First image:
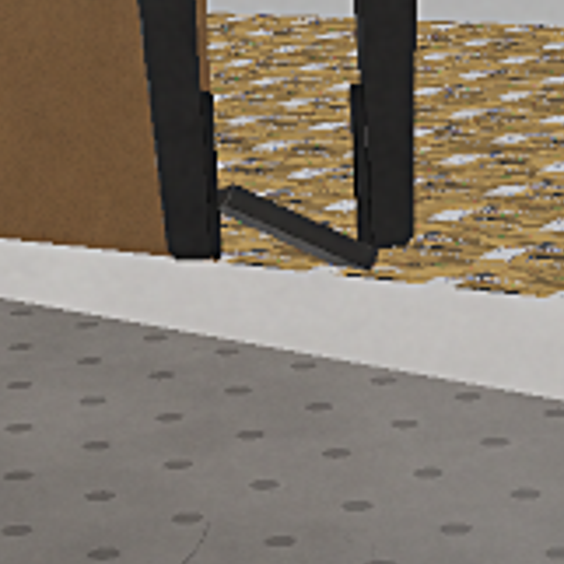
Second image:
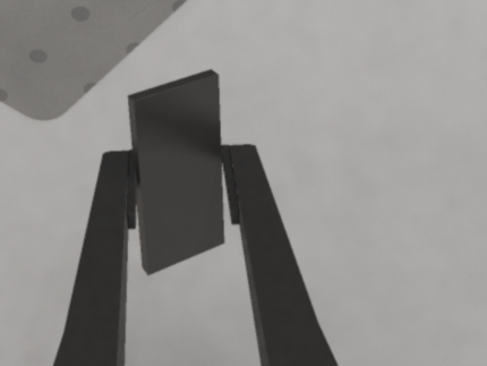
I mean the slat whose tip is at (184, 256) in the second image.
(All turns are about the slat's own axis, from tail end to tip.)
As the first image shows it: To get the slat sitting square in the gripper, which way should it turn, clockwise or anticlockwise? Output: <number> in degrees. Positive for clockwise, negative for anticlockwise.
-28
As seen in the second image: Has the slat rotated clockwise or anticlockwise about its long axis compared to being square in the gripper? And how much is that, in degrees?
Anticlockwise, 28°
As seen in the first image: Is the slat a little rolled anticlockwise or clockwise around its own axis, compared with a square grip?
Clockwise
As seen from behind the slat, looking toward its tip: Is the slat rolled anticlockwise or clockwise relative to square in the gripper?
Anticlockwise
